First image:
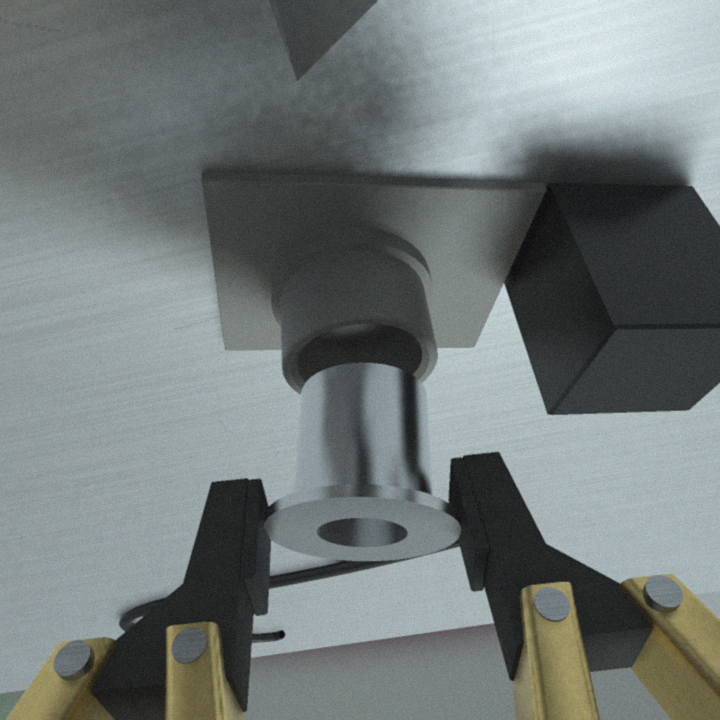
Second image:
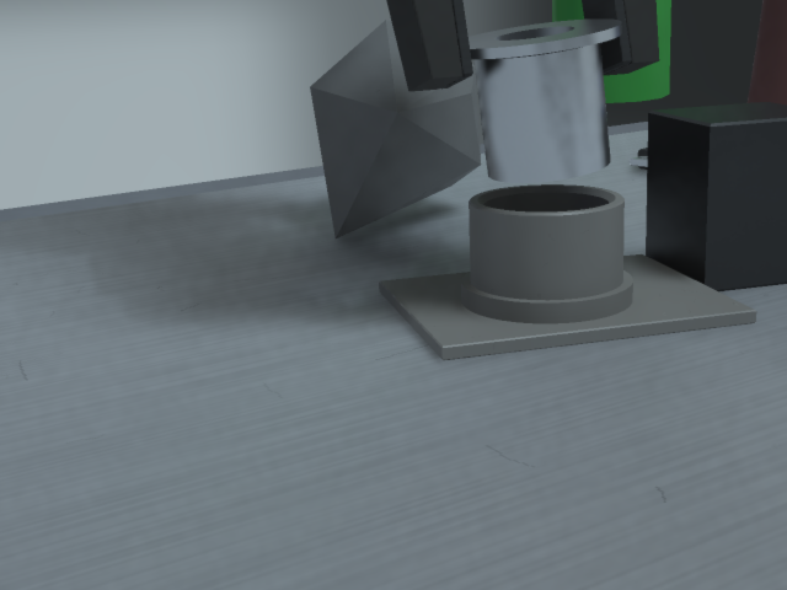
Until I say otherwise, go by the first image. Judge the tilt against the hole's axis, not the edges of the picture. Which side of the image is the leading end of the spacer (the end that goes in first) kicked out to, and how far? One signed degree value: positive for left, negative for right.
-6°

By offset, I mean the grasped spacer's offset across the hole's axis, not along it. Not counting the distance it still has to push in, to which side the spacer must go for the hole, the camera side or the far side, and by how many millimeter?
To the camera side, 1 mm.

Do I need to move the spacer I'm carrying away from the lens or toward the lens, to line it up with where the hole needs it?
I need to move it toward the lens.
